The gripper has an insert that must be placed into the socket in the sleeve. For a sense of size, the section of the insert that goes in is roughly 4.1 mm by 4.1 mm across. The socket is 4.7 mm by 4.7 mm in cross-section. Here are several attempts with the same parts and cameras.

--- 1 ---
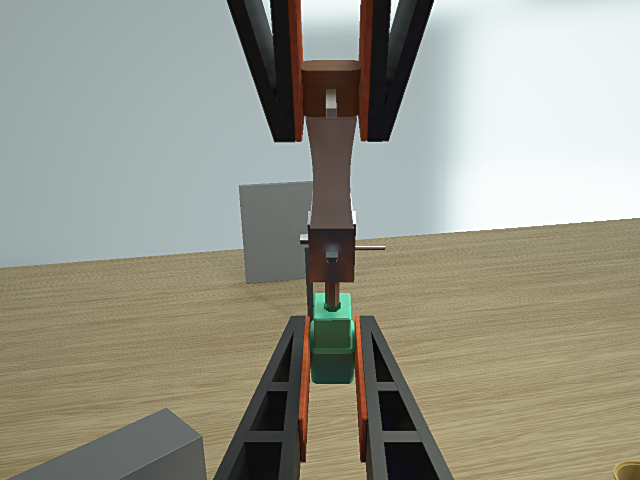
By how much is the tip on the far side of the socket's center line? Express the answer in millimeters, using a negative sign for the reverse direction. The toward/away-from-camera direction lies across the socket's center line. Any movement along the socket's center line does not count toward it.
0.0

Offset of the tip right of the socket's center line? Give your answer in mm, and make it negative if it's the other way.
0.0

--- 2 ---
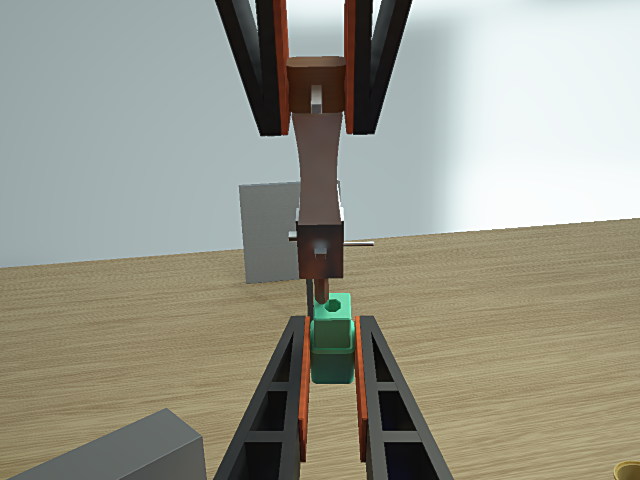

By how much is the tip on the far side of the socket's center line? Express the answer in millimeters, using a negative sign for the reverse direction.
1.0

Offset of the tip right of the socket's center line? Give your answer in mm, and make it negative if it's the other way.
-3.0

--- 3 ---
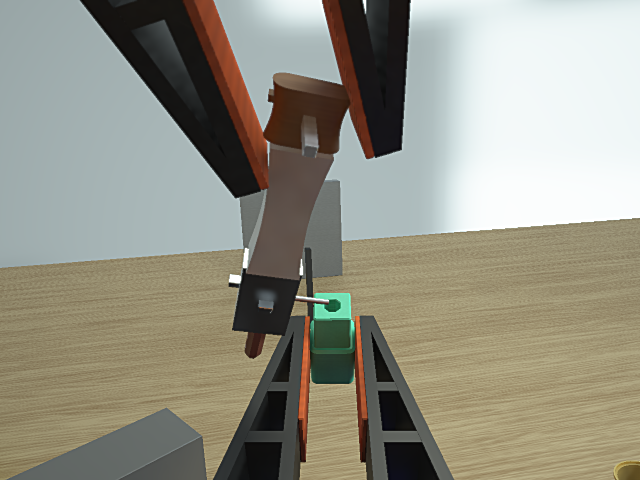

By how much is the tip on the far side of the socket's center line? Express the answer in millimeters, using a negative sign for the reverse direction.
-21.1

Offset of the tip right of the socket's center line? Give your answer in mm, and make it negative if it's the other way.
-22.4

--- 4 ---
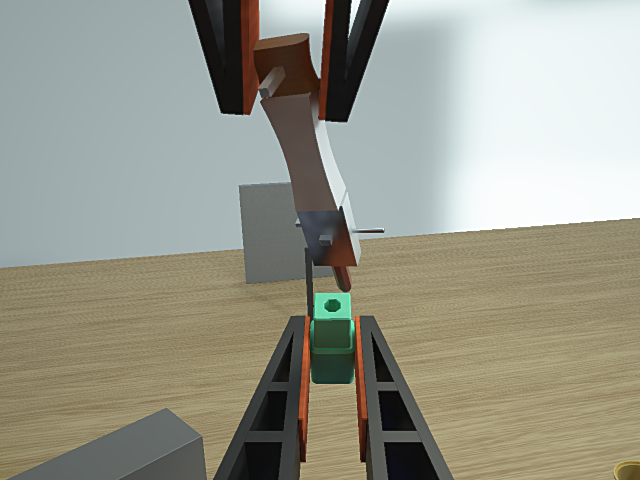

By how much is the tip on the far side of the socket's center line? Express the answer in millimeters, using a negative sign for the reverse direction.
0.0

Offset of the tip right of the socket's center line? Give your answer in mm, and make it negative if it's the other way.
4.0

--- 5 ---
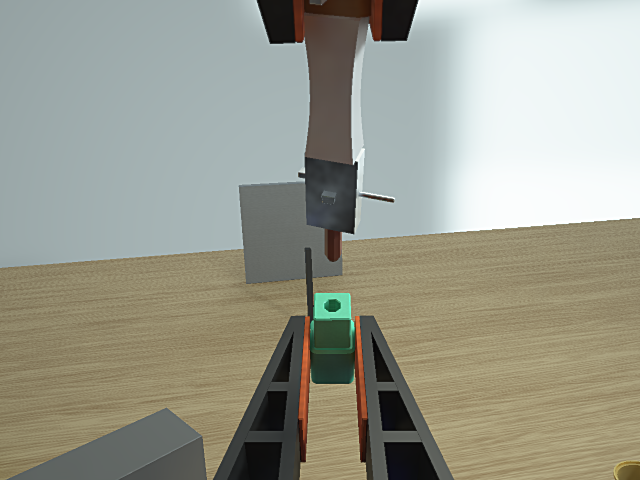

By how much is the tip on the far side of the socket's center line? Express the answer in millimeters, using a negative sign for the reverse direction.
-3.7

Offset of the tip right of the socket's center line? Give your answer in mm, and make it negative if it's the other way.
0.3

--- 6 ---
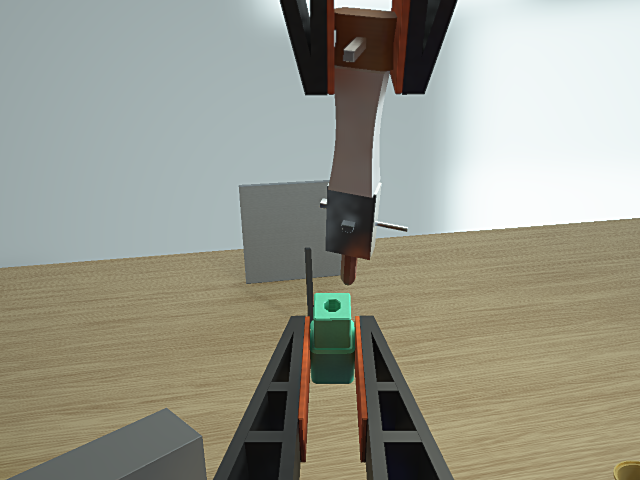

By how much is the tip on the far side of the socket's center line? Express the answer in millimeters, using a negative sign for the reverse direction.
-0.3

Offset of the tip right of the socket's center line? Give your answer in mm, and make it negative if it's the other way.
4.4
